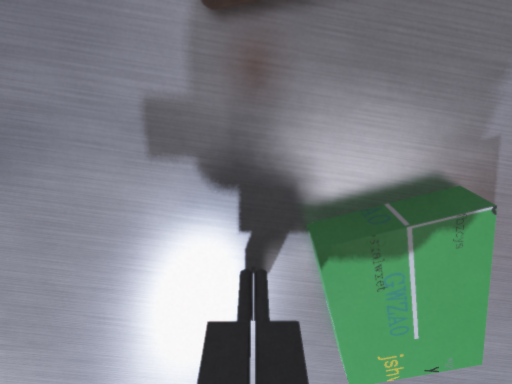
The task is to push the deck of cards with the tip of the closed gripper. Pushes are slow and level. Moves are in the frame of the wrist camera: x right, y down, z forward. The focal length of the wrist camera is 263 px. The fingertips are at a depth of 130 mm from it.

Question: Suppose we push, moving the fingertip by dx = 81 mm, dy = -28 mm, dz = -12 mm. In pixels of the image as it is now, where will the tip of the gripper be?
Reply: (433, 224)

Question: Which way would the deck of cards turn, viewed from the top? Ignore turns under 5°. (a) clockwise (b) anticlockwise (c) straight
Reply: a
